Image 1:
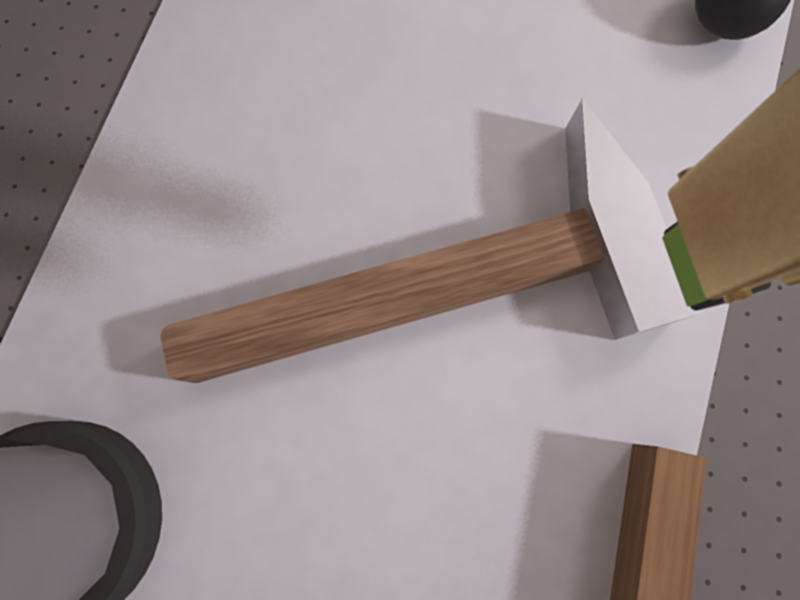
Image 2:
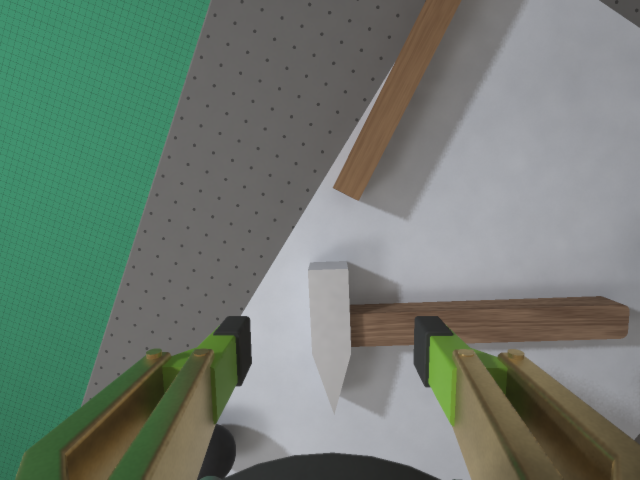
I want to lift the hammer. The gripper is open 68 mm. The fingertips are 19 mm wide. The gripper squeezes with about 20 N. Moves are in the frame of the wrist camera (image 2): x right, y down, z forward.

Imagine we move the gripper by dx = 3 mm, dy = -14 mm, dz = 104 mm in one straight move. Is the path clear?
Yes

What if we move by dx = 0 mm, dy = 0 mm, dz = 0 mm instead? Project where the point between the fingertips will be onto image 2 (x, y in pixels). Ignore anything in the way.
(331, 340)

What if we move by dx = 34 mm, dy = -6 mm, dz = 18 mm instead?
(404, 317)

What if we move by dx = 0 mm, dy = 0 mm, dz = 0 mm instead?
(330, 340)

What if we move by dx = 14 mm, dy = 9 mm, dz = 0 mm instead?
(365, 362)
